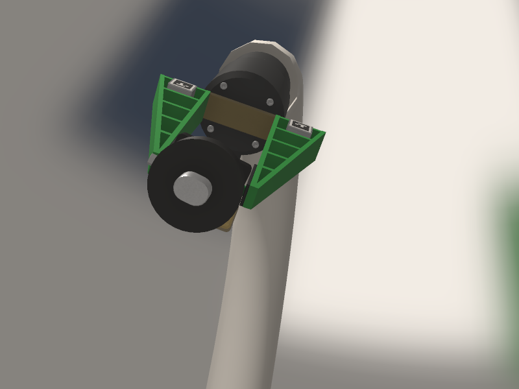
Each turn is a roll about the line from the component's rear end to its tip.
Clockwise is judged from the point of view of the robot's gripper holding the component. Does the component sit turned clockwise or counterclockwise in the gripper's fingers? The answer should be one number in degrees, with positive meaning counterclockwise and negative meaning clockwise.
7
